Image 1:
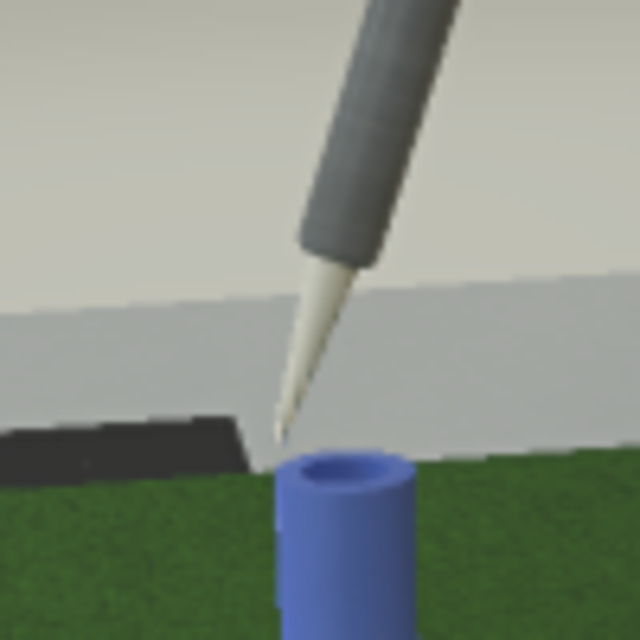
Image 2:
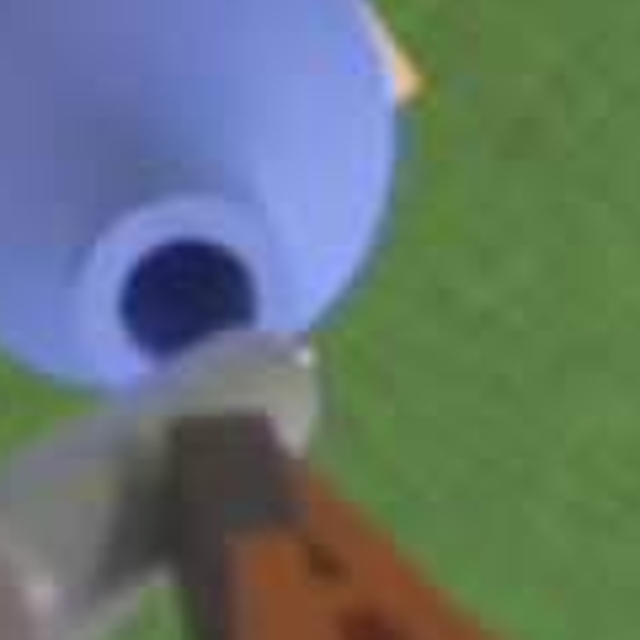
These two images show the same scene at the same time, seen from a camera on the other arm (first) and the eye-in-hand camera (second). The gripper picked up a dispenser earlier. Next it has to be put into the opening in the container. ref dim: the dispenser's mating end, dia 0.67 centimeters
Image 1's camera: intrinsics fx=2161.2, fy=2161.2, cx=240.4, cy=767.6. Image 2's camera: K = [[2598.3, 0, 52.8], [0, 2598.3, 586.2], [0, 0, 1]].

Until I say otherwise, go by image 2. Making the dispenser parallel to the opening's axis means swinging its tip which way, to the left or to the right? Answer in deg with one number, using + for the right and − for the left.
-12

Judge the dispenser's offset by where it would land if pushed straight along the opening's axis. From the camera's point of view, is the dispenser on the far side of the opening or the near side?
The far side

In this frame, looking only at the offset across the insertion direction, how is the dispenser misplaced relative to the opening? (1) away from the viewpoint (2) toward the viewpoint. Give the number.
1

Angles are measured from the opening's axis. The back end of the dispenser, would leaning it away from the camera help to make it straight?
Yes

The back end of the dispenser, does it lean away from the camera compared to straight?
No
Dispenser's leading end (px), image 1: (278, 441)
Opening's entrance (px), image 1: (344, 470)
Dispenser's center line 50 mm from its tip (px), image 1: (399, 46)
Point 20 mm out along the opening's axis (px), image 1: (340, 318)
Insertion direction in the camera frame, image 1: [0.05, 0.91, 0.42]
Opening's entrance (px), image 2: (188, 305)
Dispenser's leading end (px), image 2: (303, 357)
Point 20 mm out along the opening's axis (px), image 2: (209, 381)
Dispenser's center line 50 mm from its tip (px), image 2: (170, 456)
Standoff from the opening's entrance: 5.4 mm
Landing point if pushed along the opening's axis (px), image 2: (295, 337)
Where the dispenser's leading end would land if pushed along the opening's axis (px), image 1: (279, 482)

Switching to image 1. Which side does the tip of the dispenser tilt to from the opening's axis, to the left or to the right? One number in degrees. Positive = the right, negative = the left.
-19

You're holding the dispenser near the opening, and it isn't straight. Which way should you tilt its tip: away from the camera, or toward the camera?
away
